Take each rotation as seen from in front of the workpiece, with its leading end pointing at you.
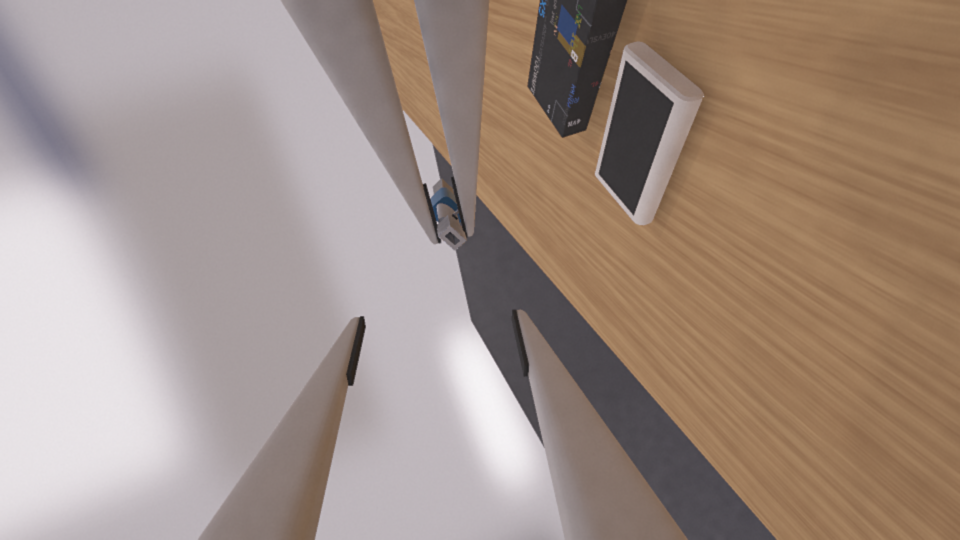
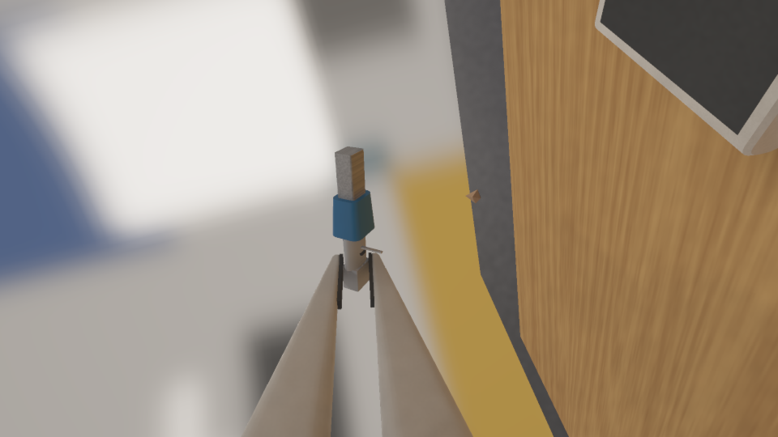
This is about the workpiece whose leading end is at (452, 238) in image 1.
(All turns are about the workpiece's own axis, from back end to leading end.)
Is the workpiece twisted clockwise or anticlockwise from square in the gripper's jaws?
Anticlockwise

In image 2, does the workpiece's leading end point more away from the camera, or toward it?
Away

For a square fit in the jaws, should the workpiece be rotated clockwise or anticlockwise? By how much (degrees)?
Clockwise, 31.1°
